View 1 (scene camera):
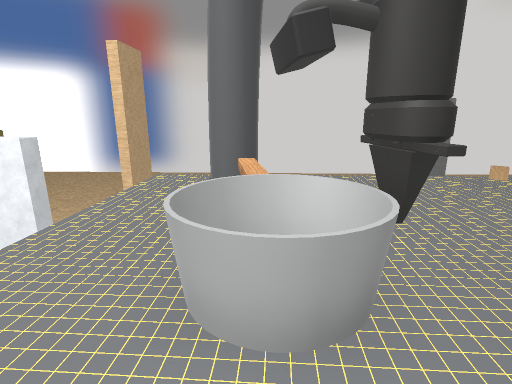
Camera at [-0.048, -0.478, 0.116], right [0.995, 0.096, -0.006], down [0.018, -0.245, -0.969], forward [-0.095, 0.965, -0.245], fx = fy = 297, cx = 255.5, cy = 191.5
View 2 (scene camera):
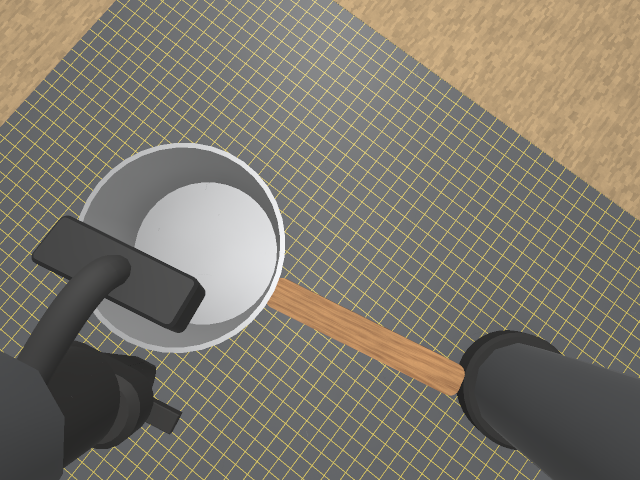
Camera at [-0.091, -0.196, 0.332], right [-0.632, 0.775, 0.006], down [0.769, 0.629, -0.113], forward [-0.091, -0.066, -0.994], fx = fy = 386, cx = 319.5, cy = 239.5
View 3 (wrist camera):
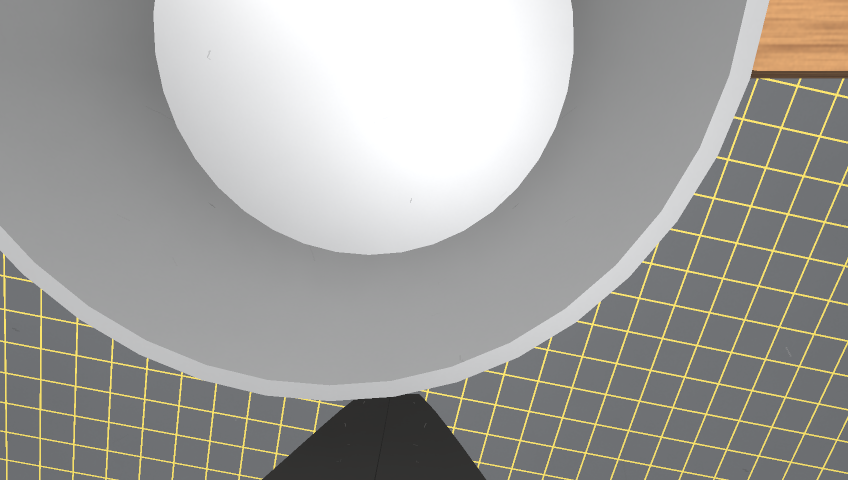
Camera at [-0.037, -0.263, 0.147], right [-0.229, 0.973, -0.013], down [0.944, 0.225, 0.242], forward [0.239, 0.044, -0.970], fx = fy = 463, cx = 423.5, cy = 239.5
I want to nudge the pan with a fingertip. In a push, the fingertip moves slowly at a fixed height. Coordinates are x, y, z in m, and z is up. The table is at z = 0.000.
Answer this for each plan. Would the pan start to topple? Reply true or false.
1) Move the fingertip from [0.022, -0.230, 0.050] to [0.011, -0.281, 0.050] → false
